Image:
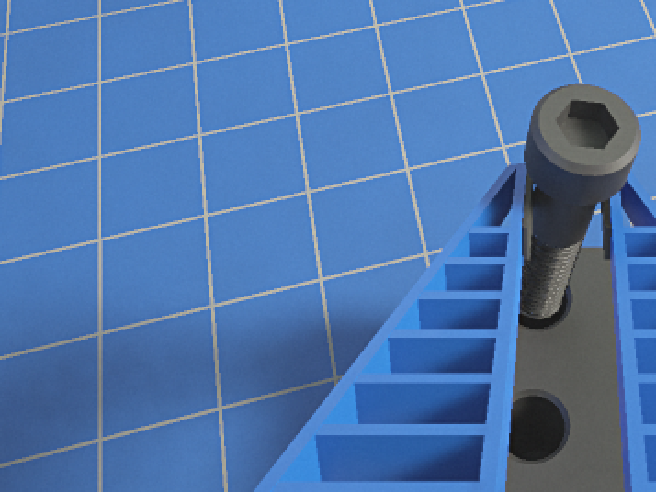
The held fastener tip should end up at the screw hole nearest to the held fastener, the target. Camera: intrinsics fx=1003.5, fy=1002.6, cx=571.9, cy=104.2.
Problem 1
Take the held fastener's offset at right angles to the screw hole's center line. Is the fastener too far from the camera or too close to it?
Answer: Too close to the camera, by 1.5 mm.
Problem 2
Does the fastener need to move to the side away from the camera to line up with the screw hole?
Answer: Yes
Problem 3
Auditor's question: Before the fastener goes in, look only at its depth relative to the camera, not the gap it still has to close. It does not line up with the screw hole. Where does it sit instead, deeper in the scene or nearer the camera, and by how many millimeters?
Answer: Nearer the camera, 1.5 mm
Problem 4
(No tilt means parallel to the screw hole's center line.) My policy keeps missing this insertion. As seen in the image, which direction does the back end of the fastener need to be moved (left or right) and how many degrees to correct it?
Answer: Left, 9 degrees
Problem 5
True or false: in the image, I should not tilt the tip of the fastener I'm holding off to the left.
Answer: True
